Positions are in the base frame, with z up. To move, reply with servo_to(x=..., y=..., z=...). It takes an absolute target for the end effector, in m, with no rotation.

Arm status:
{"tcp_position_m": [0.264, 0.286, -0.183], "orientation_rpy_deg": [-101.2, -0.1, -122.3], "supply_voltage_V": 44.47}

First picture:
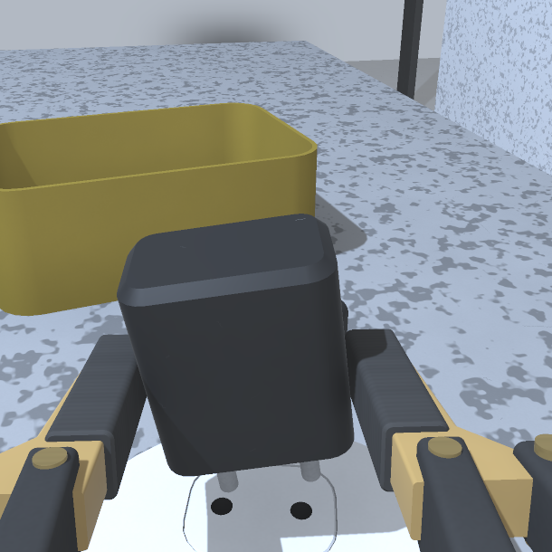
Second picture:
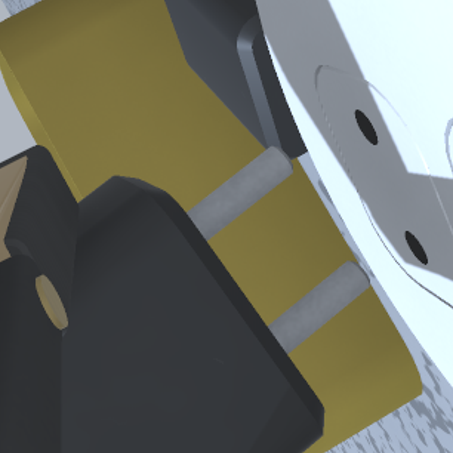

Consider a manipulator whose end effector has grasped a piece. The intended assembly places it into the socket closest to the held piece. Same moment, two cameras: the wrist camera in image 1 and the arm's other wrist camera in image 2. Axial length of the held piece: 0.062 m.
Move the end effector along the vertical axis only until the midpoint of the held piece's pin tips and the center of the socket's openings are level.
servo_to(x=0.264, y=0.286, z=-0.193)
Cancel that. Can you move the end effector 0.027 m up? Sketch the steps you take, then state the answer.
Now at [0.264, 0.286, -0.183]
Move by [0.000, 0.000, 0.027]
x: 0.264 + 0.000 = 0.264
y: 0.286 + 0.000 = 0.286
z: -0.183 + 0.027 = -0.156
=> servo_to(x=0.264, y=0.286, z=-0.156)
